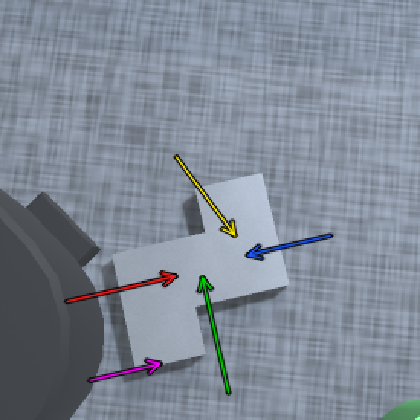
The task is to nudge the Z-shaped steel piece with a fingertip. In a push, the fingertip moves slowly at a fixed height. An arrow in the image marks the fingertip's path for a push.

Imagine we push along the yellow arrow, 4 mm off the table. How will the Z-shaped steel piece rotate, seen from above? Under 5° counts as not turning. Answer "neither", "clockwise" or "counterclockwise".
clockwise
